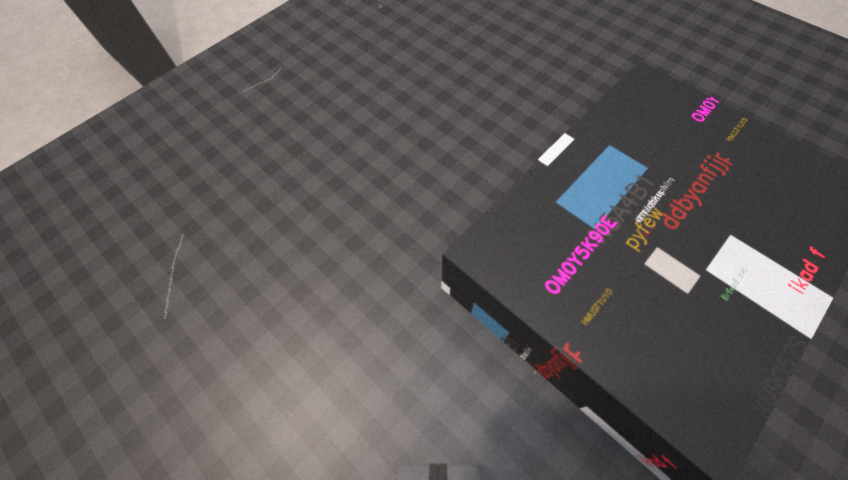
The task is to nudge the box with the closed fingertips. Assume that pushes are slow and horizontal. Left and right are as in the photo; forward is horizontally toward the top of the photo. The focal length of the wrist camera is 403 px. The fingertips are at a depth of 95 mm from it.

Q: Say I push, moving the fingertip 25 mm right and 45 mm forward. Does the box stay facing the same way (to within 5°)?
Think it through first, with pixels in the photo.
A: The push goes from [438, 470] to [521, 290].
In the photo, it goes mostly up.
The center of mass is at [649, 241].
The push's line passes left of the center of mass.
Pushing up, left of the center of mass, turns it clockwise.
Answer: No
